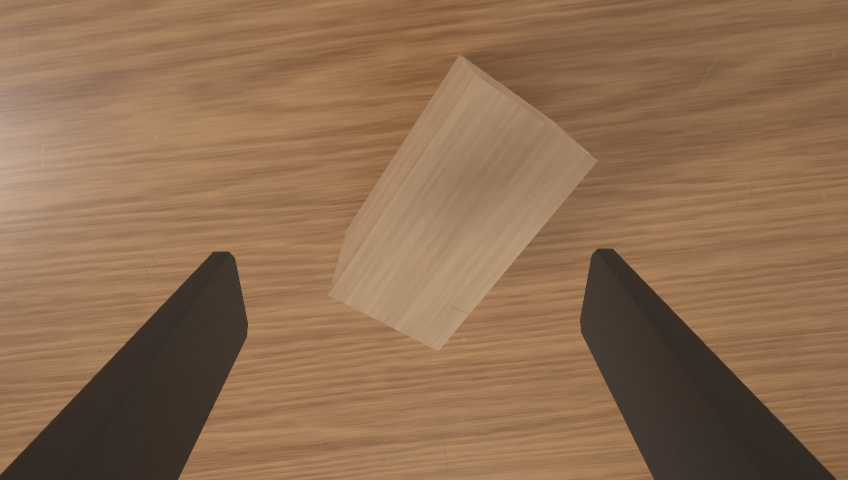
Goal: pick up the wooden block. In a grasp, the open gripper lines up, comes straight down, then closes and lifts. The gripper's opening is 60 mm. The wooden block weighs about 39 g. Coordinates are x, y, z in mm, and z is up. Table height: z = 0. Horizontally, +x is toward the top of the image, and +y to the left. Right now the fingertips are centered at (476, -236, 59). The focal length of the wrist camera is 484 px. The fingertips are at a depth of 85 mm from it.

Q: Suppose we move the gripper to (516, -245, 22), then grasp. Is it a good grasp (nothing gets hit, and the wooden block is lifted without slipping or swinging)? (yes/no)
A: no

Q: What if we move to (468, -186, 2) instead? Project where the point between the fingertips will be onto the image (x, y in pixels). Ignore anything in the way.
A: (241, 204)

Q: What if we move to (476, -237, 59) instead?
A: (421, 290)

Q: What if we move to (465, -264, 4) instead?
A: (513, 214)

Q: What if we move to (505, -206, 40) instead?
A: (249, 95)

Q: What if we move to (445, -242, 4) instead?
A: (435, 275)

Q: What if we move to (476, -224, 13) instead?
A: (370, 193)

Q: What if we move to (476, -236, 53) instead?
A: (414, 271)
